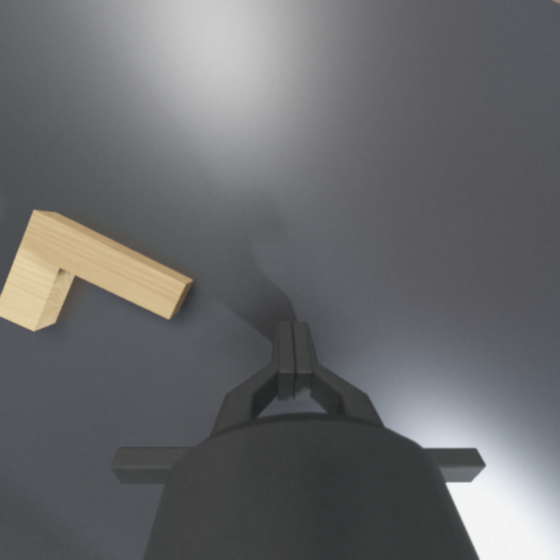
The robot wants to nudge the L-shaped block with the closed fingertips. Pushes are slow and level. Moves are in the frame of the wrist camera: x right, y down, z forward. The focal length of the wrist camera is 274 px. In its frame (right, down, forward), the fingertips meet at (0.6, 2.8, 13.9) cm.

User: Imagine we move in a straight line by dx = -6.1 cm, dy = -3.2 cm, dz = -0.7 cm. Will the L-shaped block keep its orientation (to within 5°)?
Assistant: No
